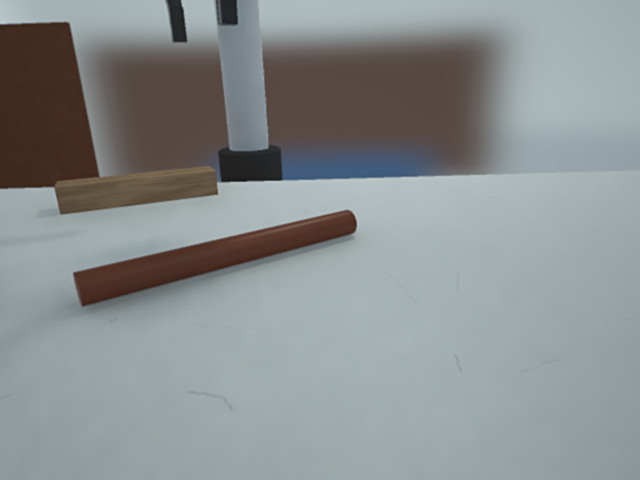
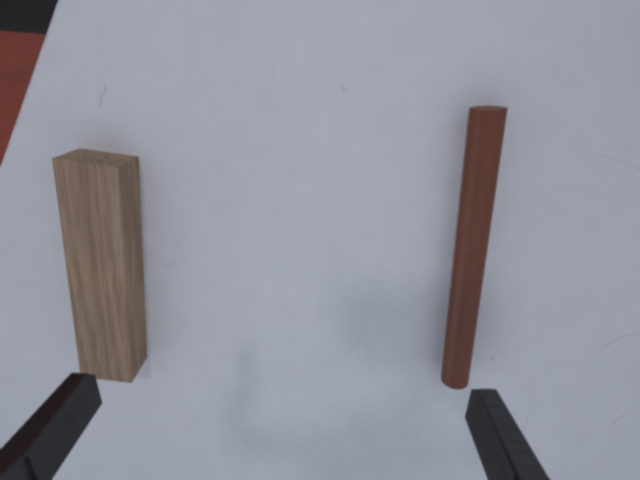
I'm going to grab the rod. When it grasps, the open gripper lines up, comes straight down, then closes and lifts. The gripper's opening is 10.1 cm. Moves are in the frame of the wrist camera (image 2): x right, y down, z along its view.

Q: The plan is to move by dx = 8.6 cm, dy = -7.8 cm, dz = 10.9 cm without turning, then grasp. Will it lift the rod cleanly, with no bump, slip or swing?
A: Yes.

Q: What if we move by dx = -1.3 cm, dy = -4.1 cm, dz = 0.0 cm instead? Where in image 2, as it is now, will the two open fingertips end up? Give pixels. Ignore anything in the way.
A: [50, 240] and [418, 253]

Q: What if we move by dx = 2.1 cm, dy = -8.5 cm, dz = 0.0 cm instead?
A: [174, 79] and [543, 91]
